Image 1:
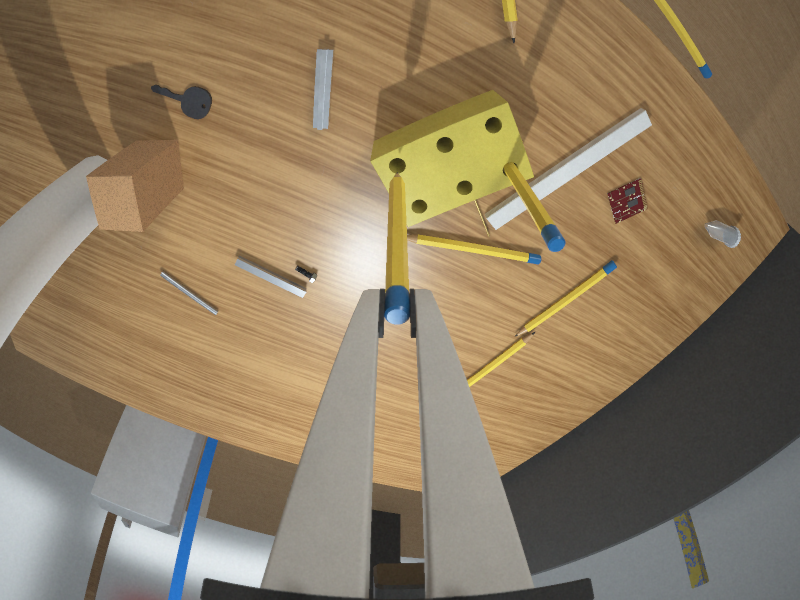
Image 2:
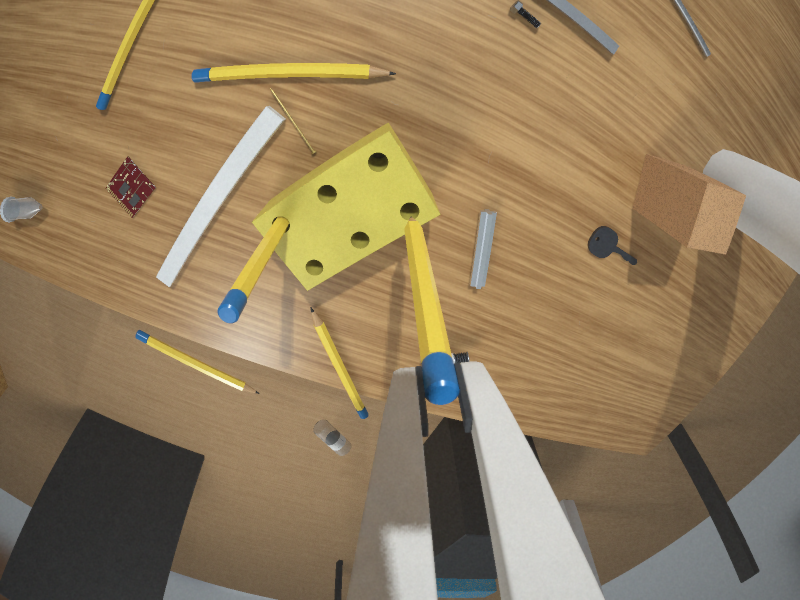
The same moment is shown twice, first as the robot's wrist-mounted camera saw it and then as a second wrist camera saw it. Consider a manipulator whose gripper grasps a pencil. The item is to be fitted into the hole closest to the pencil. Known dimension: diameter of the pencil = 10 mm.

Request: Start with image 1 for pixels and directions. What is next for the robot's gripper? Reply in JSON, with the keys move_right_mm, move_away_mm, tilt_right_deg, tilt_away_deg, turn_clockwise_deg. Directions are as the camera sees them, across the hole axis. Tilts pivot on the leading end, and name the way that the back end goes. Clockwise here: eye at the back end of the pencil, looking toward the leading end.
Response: {"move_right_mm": 0.2, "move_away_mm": -0.6, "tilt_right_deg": 0, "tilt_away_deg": 0, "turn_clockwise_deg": 0}
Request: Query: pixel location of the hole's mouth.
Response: (397, 165)
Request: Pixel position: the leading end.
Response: (397, 172)
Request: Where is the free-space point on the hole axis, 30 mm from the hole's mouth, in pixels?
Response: (397, 182)
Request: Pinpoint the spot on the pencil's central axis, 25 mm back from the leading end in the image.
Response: (397, 187)
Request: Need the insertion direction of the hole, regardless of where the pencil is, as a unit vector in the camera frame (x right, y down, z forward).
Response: [0.00, -0.66, 0.75]
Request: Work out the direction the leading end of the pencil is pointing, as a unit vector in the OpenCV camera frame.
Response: [0.00, -0.66, 0.75]
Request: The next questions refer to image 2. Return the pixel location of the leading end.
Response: (411, 217)
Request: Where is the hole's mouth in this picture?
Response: (409, 211)
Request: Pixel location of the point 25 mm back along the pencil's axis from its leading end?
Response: (414, 233)
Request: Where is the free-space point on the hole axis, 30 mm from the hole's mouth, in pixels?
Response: (413, 229)
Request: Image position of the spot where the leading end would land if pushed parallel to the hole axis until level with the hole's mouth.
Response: (409, 210)
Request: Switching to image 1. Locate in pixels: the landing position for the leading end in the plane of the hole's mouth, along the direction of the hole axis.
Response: (397, 166)
